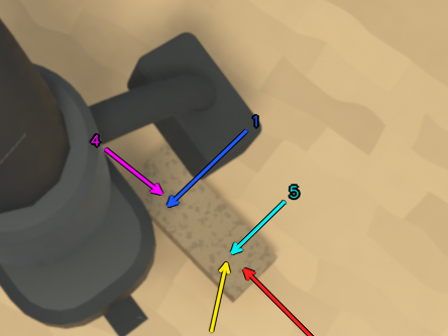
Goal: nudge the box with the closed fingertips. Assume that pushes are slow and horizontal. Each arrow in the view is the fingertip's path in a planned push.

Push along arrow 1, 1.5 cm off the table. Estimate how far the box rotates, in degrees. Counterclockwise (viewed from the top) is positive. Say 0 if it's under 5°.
27
